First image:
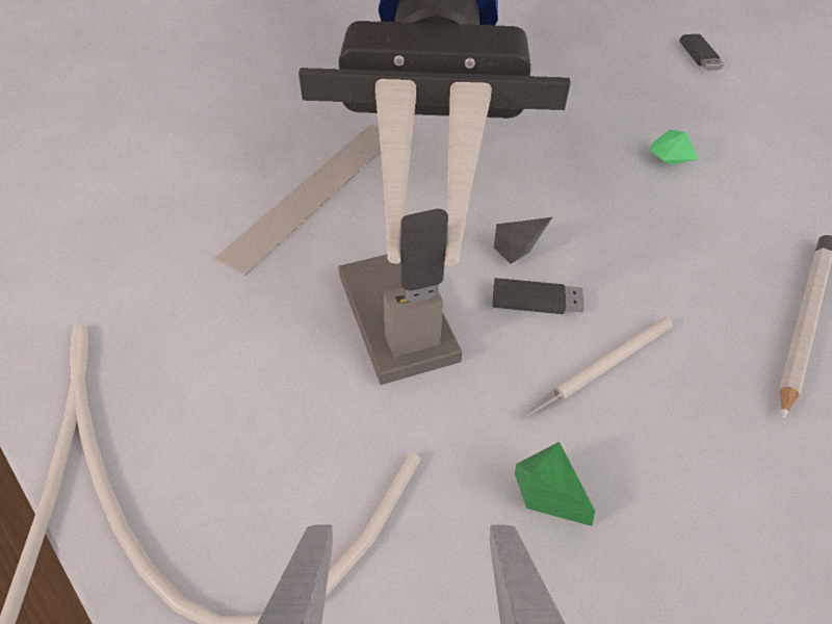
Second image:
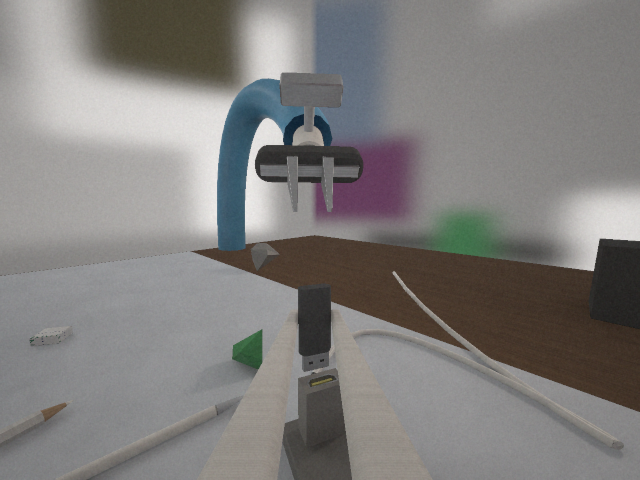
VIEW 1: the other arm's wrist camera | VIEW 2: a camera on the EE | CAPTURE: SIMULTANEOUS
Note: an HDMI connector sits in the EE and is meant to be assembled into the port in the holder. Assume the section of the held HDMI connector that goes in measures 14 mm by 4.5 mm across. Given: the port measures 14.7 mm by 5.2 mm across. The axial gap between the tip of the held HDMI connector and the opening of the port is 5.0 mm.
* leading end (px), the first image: [421, 295]
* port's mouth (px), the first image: [413, 296]
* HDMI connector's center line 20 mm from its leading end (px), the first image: [422, 263]
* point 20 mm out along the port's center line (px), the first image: [413, 263]
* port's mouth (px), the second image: [321, 380]
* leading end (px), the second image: [315, 367]
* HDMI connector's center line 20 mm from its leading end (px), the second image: [314, 331]
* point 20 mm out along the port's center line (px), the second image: [322, 344]
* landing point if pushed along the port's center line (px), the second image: [315, 375]
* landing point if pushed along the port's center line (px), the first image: [421, 303]

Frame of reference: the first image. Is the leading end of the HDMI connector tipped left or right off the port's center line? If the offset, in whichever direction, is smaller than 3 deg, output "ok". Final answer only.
ok

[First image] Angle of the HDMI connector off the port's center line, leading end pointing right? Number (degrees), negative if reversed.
0

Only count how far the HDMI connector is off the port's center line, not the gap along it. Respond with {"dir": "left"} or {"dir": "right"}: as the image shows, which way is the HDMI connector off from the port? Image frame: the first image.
{"dir": "right"}

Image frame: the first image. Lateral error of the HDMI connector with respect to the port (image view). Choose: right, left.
Right

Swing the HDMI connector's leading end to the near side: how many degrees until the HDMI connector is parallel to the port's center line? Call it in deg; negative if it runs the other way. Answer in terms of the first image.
3

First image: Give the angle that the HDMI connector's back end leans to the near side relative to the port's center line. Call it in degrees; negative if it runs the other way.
3

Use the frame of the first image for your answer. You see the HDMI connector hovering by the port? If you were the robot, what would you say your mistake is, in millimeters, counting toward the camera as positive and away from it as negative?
+3.7 mm

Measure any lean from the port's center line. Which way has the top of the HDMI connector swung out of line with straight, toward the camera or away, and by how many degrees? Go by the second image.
Away from the camera, 3°

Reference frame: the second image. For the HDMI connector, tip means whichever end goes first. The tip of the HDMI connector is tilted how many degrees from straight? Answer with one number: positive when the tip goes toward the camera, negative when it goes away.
+3°
